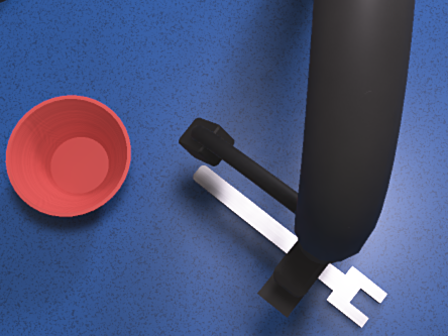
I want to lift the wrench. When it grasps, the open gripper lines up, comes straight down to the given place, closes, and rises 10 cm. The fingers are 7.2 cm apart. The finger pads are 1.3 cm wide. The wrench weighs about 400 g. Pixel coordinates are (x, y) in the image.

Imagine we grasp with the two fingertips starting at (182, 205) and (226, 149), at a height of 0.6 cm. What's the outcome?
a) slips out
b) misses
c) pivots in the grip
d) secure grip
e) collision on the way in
c
